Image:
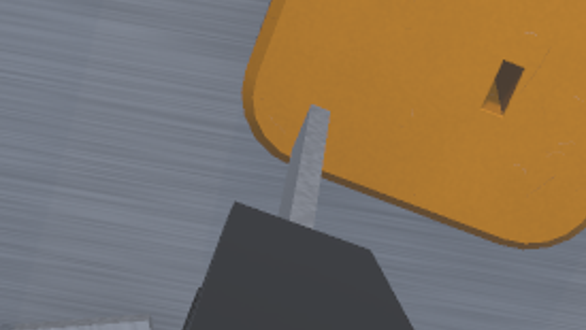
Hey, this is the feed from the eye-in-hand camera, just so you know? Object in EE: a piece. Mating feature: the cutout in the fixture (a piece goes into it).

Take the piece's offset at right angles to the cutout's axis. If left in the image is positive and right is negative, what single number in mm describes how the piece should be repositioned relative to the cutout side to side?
-28 mm
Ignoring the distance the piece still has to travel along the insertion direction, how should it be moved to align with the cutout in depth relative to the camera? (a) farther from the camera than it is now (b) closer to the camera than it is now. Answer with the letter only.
b
